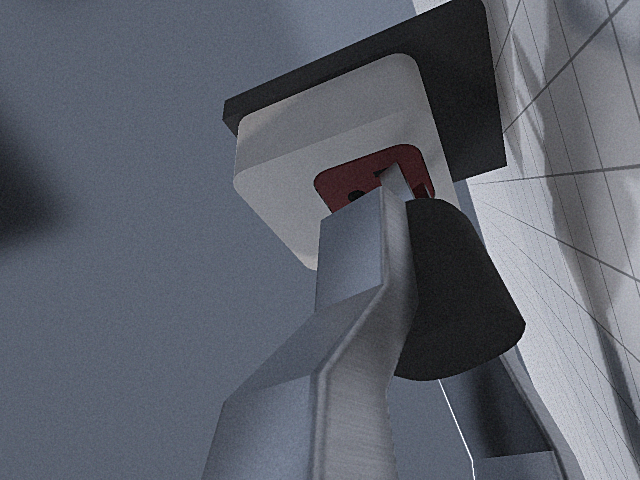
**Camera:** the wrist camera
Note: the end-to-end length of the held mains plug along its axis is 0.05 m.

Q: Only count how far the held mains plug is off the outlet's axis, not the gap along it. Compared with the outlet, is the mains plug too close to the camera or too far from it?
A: Too close

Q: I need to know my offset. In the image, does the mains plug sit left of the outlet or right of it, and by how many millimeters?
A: Right of it, 3.2 mm

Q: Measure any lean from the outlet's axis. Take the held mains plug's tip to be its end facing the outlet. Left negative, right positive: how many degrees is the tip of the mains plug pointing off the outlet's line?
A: -9°

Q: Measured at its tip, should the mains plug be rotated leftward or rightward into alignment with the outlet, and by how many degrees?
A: Rightward, 9°

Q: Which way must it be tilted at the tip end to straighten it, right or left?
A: right

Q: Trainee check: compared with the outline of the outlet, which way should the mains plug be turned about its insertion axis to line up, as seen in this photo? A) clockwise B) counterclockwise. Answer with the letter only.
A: A

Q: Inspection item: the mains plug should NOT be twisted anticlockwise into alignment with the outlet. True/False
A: True
